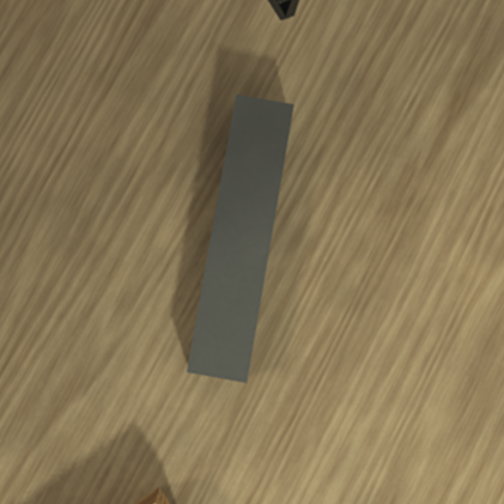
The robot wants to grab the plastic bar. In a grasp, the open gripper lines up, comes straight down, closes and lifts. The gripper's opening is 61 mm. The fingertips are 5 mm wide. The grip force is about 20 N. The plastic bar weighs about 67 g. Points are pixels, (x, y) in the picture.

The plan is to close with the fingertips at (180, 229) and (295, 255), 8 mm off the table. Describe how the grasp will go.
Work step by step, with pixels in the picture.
Way in: clear.
The fingers overlap it by 10 mm from their tips.
Width at the pads: 29 mm
Once gripped, the pads press on it head-on.
Weight: about 67 g
Center of mass: (240, 237), 3 mm horizontally from the middle of where it's gripped
The pads can hold that.
Answer: It's held firmly, and lifts cleanly.
